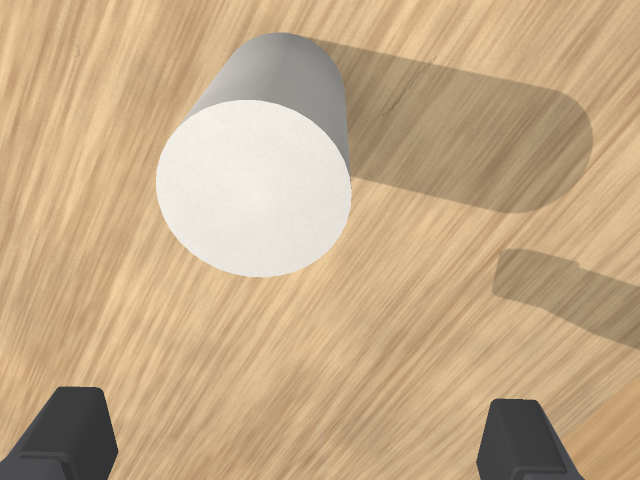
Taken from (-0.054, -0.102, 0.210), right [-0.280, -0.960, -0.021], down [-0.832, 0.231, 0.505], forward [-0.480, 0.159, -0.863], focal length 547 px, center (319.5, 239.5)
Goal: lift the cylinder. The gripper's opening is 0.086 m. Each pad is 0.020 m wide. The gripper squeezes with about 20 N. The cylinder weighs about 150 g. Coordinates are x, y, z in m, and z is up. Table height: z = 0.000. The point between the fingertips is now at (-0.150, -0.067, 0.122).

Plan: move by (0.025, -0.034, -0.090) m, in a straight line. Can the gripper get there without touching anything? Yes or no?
No

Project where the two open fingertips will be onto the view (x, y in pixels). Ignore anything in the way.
(258, 145) and (510, 151)

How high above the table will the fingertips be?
0.032 m
